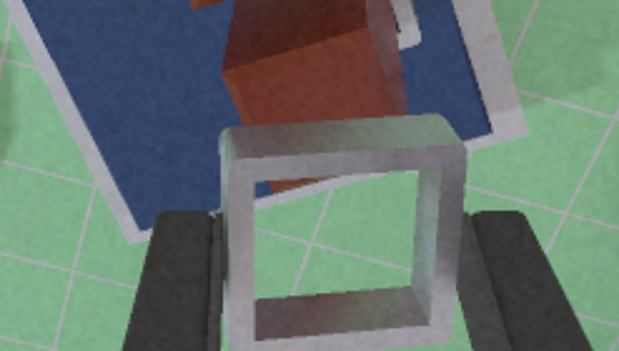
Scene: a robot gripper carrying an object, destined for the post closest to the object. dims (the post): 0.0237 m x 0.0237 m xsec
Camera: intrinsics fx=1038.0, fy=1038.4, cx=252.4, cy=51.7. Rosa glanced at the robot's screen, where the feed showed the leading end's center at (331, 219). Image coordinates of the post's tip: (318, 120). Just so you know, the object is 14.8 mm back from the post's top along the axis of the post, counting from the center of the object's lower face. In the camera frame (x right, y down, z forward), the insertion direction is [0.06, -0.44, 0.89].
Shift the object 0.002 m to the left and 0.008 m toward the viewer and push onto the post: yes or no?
No. Swing the object's back end 12° to the left and 4° away from the viewer, pivoting on its leading end. Roll it 21° anticlockwise, as seen from its back end. Then make that move, and push it straight on.
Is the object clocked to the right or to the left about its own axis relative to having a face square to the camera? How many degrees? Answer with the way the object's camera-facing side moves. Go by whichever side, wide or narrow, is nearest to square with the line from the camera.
20° right
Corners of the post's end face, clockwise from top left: (236, 85), (359, 48), (399, 155), (280, 188)
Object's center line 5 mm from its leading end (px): (338, 238)
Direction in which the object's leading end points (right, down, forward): [-0.14, -0.37, 0.92]
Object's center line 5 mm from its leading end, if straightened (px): (331, 240)
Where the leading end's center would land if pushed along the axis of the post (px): (330, 164)
